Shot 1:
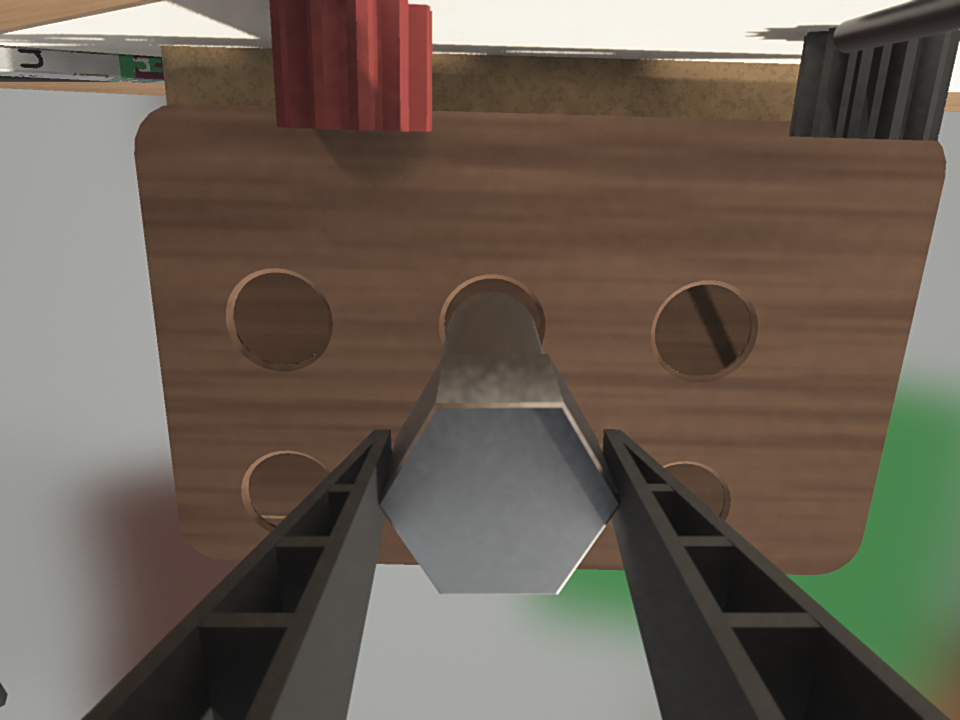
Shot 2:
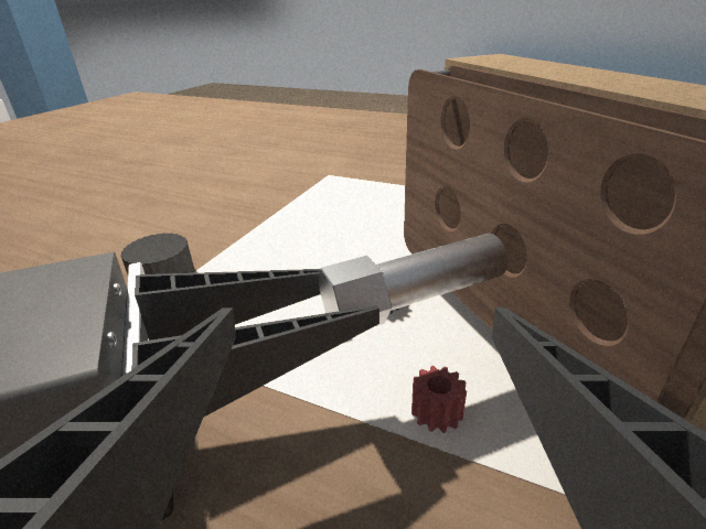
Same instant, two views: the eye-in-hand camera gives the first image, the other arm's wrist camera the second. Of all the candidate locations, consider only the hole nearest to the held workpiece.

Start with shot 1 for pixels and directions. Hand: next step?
It's lined up and straight, so slide it straight in.
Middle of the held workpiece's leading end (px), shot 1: [491, 335]
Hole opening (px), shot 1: [492, 326]
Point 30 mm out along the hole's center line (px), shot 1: [493, 362]
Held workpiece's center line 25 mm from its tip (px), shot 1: [492, 364]
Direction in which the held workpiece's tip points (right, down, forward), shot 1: [0.00, -0.29, 0.96]
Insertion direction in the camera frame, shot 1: [0.00, -0.32, 0.95]
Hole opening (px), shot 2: [507, 250]
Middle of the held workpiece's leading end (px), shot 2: [492, 255]
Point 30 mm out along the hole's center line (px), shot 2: [457, 263]
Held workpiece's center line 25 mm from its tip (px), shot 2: [450, 267]
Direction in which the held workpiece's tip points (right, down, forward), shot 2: [0.92, -0.25, 0.29]
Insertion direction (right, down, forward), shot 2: [0.92, -0.23, 0.31]
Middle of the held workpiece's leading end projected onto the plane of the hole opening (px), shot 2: [507, 251]
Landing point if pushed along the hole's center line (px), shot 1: [491, 326]
